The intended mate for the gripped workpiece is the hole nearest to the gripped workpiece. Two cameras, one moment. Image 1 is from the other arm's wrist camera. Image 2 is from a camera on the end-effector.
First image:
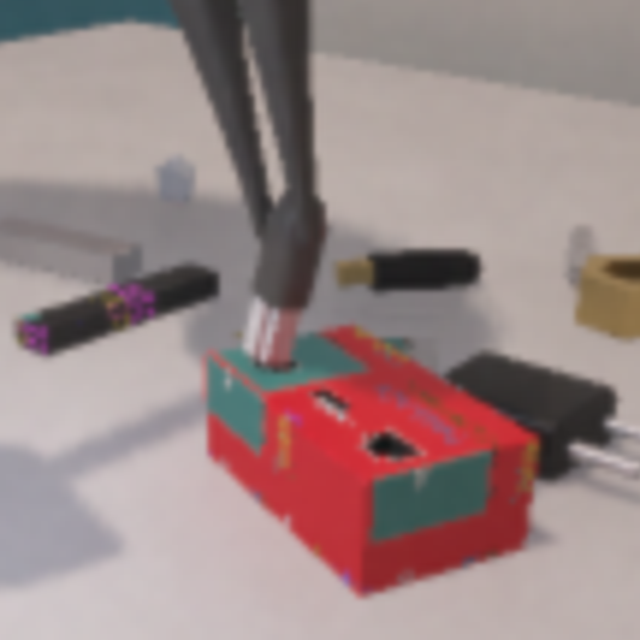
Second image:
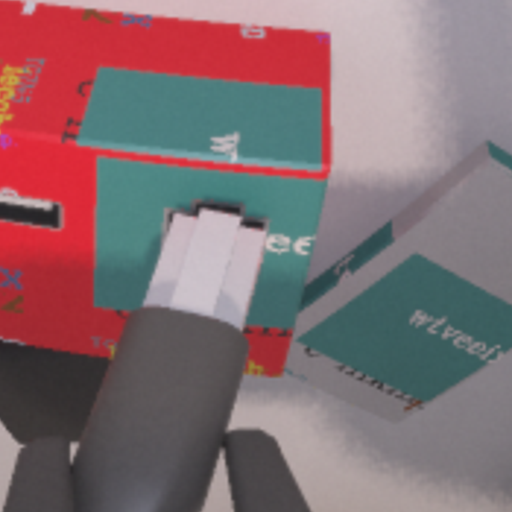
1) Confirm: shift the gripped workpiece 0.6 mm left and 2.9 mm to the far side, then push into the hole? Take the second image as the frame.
Not yet. Swing the gripped workpiece's tail end 8 deg right and 10 deg to the near side, pivoting on its tip. Then make that move, and slide it straight in.
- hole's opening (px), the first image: (277, 361)
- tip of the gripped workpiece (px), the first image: (266, 353)
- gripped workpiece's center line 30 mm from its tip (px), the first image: (293, 242)
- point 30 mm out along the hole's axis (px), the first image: (278, 247)
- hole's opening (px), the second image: (214, 236)
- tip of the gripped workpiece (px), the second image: (219, 235)
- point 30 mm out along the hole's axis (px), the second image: (185, 427)
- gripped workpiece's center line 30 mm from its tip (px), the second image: (151, 446)
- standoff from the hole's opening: 2.5 mm
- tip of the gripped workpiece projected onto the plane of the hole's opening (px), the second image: (221, 221)
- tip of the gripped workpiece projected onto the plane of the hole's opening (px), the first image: (266, 362)
